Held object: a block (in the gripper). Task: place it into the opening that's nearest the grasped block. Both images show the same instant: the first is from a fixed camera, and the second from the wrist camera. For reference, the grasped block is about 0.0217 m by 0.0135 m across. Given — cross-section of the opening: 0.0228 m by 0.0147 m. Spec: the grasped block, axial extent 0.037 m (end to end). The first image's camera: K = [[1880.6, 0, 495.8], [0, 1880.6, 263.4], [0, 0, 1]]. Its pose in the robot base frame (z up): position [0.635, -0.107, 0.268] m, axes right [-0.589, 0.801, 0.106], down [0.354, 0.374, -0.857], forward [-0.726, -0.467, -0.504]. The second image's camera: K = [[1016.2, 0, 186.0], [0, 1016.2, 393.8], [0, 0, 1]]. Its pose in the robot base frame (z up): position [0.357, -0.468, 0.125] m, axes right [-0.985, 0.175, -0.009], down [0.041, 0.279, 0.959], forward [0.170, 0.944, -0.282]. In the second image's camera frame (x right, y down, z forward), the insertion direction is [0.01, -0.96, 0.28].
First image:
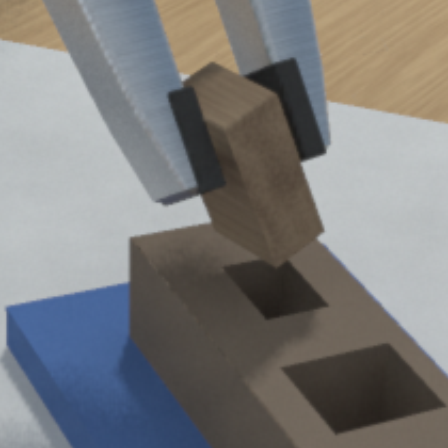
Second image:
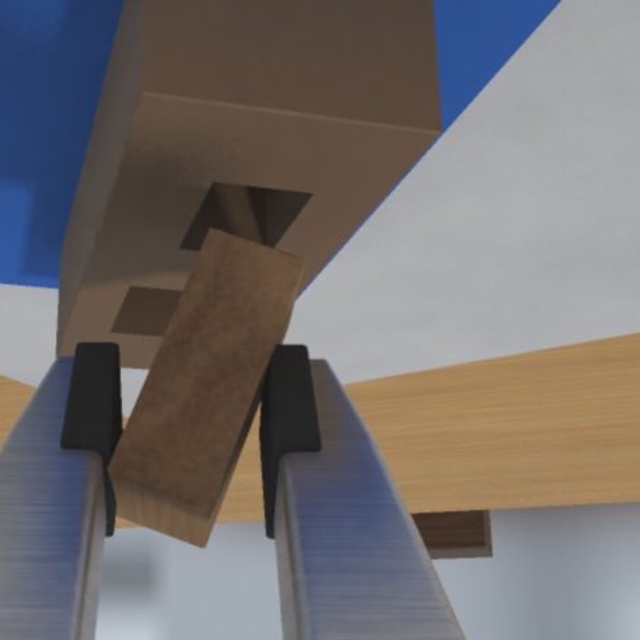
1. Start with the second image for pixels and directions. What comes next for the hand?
Tilt the block's back end 19.9° right and 6.1° away from the camera, pivoting on its leading end. Roll it 12.7° clockwise, as seen from its back end. Shift the block 1.5 mm left and 4.1 mm away from the camera. Then guide it straight in.
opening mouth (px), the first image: (275, 286)
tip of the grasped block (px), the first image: (269, 232)
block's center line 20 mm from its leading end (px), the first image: (242, 159)
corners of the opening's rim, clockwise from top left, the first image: (221, 266), (283, 254), (330, 306), (266, 320)
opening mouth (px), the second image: (242, 222)
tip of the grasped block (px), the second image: (252, 279)
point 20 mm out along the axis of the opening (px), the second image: (242, 349)
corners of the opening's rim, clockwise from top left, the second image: (213, 181), (314, 193), (266, 258), (178, 249)
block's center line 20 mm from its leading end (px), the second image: (203, 401)
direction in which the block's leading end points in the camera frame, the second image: [0.35, -0.87, 0.34]
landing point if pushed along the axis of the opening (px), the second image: (251, 210)
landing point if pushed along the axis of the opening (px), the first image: (267, 276)
